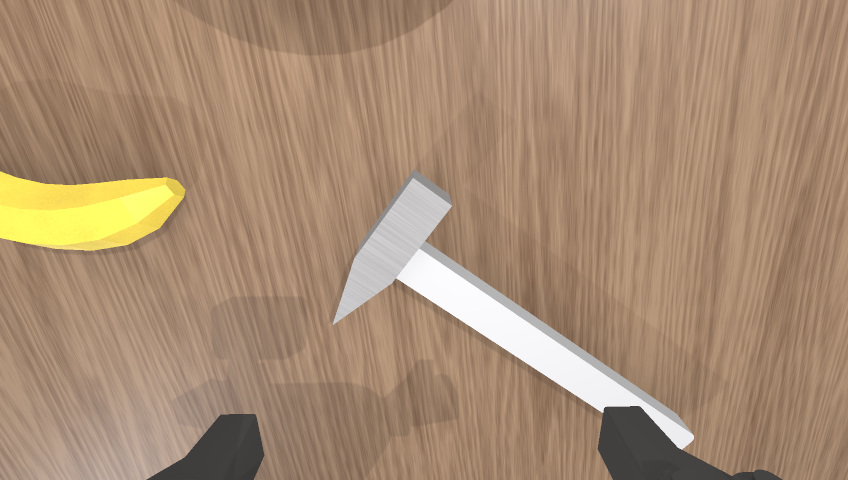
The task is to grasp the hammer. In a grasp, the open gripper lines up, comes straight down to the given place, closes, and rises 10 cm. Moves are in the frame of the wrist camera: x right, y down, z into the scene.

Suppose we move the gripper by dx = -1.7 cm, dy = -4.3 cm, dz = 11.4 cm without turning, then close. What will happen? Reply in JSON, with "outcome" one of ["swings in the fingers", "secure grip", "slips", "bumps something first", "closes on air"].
{"outcome": "secure grip"}
